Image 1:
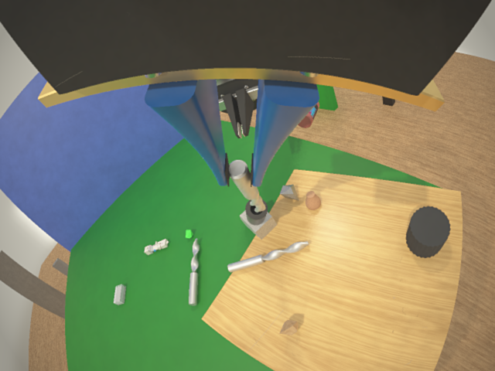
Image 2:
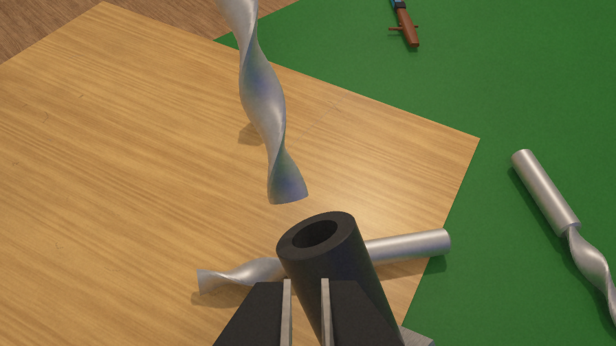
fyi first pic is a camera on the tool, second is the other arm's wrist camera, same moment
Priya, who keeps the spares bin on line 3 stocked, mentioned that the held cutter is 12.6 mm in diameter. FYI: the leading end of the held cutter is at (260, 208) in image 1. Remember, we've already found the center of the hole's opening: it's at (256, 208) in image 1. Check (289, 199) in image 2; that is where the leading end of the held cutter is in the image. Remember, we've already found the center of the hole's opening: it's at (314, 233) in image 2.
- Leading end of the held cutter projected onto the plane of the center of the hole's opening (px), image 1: (259, 211)
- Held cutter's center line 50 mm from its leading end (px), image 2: (246, 38)
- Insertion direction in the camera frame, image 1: [0.02, 0.31, 0.95]

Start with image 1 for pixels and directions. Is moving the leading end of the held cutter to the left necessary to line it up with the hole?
Yes
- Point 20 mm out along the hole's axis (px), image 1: (256, 204)

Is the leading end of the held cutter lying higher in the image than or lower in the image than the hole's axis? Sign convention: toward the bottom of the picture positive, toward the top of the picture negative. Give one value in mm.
3.0

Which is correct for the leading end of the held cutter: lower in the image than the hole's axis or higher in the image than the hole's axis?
Lower
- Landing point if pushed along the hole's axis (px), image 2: (304, 232)

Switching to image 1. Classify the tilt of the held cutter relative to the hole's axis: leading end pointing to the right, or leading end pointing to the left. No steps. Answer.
Right
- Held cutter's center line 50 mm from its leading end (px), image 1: (253, 197)
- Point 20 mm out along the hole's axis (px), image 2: (290, 178)
